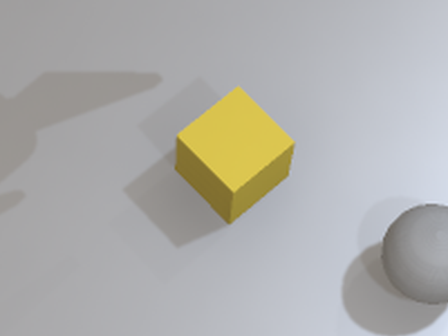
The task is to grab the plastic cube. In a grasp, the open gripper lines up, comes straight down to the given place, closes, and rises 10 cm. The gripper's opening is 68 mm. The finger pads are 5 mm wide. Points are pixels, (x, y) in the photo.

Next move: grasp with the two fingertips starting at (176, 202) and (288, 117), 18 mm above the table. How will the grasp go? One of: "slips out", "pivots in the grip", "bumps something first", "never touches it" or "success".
success
